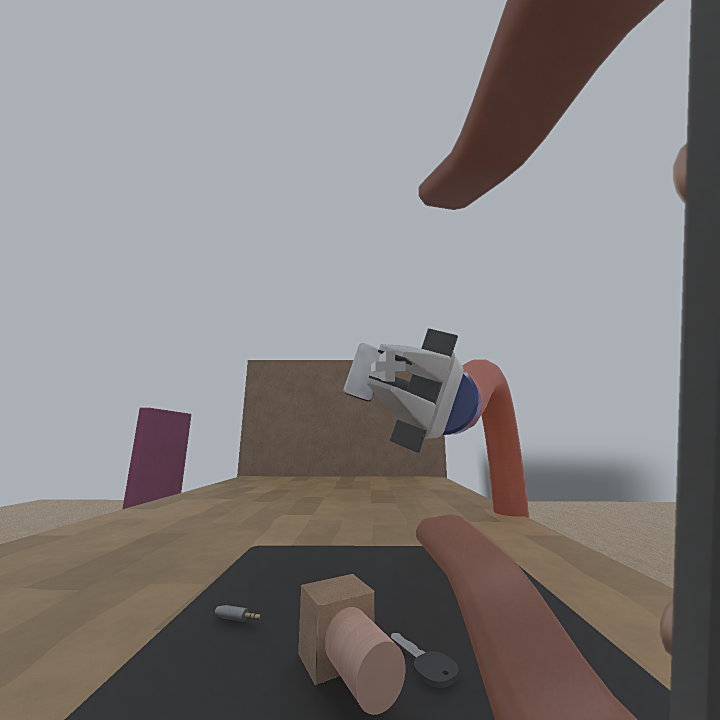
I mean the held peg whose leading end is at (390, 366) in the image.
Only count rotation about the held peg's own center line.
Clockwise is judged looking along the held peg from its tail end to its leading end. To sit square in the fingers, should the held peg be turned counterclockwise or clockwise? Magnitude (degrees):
Counterclockwise, 19°
